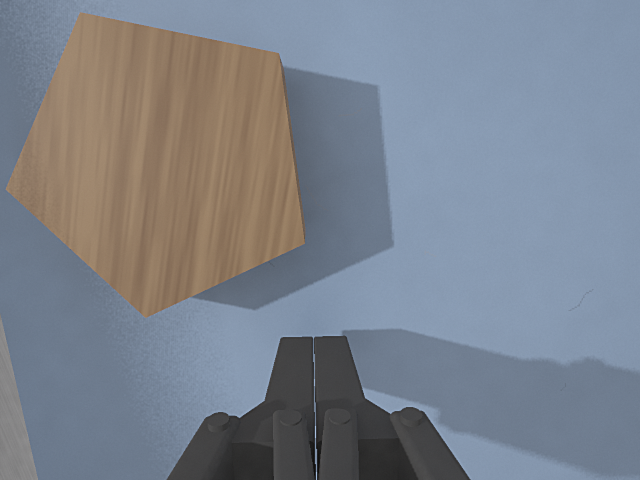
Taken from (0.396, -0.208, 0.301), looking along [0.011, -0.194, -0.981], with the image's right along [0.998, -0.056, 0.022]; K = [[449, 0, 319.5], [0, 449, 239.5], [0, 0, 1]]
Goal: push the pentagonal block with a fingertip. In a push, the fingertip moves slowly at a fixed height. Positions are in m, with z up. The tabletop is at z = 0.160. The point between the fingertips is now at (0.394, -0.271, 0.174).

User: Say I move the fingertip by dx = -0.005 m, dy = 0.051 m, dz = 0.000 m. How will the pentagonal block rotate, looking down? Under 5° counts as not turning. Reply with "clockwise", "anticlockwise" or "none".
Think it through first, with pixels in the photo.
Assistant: The push goes from (314, 364) to (284, 196).
In the photo, it goes mostly up.
The center of mass is at (176, 167).
The push's line passes right of the center of mass.
Pushing up, right of the center of mass, turns it counterclockwise.
Answer: anticlockwise
